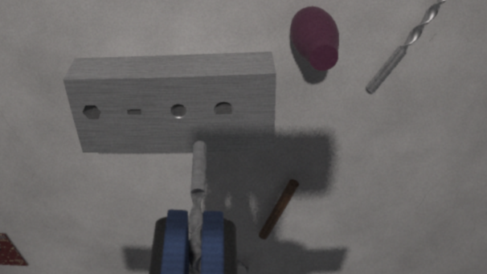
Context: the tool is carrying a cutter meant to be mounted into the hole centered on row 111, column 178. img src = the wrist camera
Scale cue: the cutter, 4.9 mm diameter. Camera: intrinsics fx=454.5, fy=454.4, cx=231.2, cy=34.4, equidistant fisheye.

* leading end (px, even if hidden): (200, 145)
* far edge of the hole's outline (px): (177, 117)
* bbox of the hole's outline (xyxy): [170, 104, 186, 117]
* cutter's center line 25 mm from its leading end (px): (197, 193)
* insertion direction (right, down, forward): [-0.02, -0.45, 0.89]
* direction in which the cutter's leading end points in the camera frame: [-0.03, -0.45, 0.89]
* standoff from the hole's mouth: 25.6 mm
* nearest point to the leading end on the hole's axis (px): (173, 150)
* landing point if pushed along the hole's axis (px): (202, 105)
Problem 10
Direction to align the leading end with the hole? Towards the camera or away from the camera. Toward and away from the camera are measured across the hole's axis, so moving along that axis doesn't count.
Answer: away
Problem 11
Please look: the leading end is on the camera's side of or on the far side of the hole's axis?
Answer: camera's side
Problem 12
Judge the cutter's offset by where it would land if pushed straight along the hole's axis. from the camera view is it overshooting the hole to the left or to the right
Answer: to the right
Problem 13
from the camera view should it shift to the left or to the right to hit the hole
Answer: to the left
